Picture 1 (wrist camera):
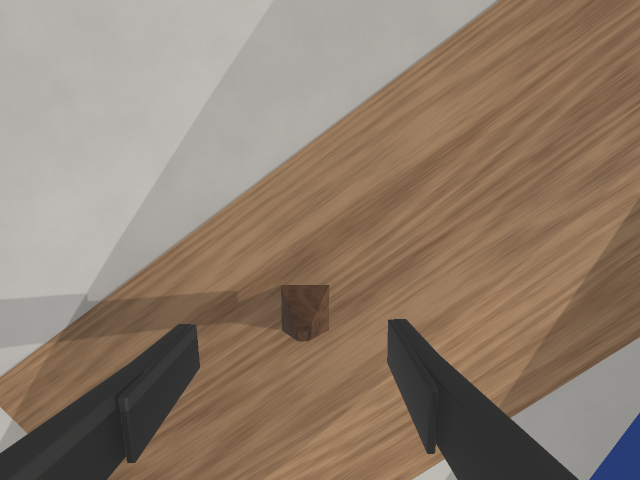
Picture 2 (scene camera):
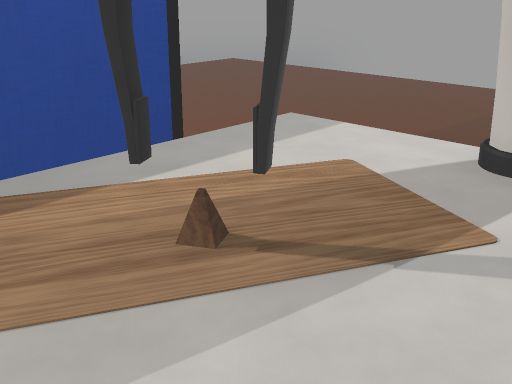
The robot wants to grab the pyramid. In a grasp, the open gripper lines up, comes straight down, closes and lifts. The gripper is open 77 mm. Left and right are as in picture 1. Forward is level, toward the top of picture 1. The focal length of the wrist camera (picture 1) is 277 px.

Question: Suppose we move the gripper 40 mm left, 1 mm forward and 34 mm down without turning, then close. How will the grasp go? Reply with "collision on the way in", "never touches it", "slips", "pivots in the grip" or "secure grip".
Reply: collision on the way in

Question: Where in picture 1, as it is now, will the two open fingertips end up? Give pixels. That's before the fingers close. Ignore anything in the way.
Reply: (148, 311) and (295, 308)

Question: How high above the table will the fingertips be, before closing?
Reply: 23 mm

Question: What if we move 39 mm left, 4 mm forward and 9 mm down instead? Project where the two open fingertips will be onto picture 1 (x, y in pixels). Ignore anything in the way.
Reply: (116, 326) and (293, 322)

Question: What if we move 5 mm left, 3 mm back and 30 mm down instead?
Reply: (212, 321) and (362, 318)
